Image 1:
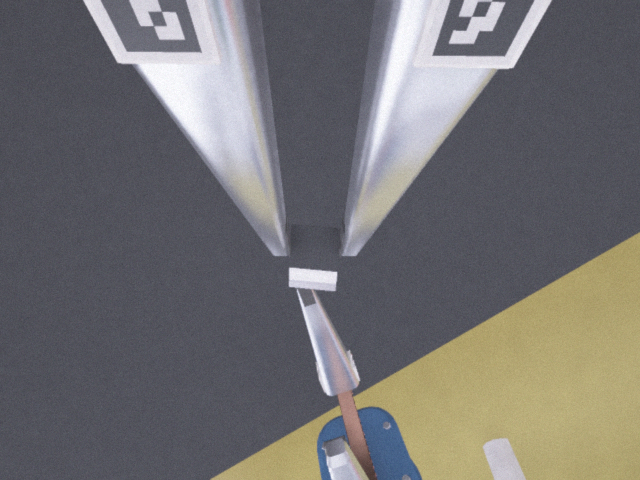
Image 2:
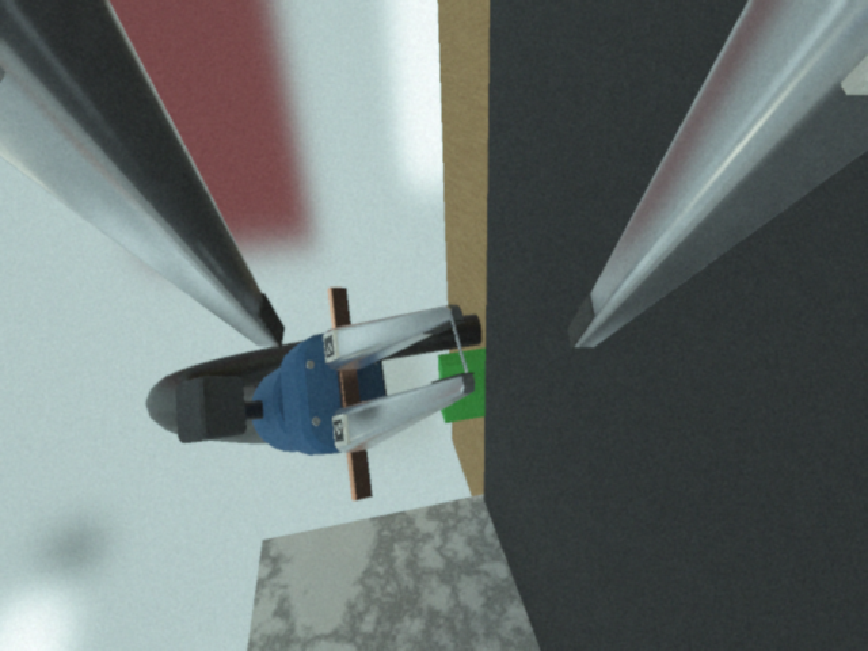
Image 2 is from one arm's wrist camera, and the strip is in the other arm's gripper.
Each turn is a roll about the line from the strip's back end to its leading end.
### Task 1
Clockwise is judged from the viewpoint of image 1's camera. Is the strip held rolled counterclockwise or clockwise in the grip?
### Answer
Clockwise
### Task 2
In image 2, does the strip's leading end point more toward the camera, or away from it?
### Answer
Toward
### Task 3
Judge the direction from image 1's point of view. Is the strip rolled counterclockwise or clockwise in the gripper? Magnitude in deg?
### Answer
5.9 degrees clockwise
